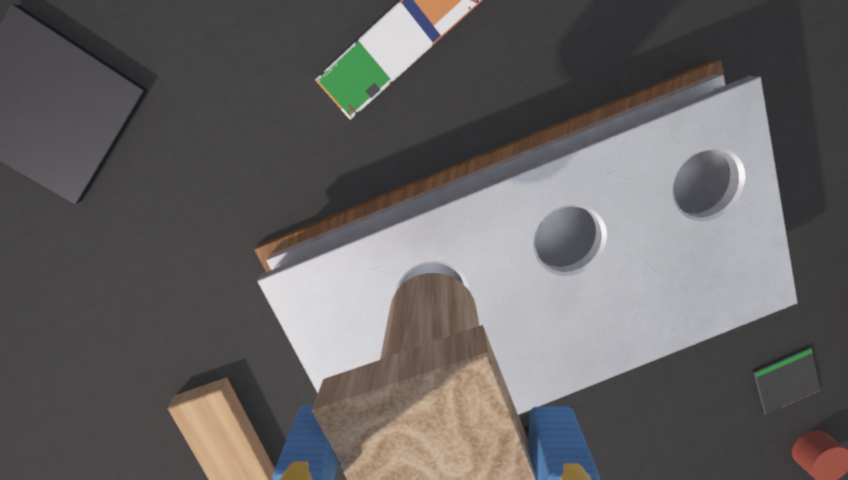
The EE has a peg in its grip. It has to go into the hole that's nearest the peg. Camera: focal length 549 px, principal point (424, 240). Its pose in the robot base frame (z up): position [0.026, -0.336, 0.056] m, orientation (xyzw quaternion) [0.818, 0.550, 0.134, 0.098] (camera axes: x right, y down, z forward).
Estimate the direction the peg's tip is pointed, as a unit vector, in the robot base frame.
[0.06, 0.12, -0.99]
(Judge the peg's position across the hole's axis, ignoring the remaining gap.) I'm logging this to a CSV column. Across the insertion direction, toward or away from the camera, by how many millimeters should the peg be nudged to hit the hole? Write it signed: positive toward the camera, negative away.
-15
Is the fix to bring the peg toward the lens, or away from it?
Away from the lens, 15 mm.
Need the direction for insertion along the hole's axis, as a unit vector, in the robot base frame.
[0.00, 0.00, -1.00]
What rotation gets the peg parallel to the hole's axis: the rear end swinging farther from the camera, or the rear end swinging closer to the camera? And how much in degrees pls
farther, 3 degrees
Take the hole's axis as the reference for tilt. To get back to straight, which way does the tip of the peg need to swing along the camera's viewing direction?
Toward the camera
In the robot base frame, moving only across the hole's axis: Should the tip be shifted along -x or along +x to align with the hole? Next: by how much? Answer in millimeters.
+x, 15 mm
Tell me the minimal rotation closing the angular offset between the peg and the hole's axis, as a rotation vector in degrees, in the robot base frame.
[-7, 3, 0]
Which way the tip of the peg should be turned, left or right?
It should be turned to the left.
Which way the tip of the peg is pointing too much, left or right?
It points too much to the right.
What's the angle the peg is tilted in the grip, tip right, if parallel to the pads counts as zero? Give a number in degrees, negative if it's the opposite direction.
0
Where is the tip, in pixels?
(433, 313)
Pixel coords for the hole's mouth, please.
(432, 296)
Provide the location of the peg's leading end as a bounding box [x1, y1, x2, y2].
[389, 272, 476, 352]
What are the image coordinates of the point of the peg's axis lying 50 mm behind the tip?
(432, 409)
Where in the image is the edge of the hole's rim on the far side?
(441, 325)
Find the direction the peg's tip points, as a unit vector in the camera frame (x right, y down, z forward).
[0.02, -0.30, 0.95]
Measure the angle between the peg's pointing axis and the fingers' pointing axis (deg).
0 degrees
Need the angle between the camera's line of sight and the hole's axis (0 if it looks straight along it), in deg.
25 degrees
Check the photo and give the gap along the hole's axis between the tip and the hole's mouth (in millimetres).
45 mm
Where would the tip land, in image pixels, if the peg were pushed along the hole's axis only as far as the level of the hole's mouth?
(418, 263)
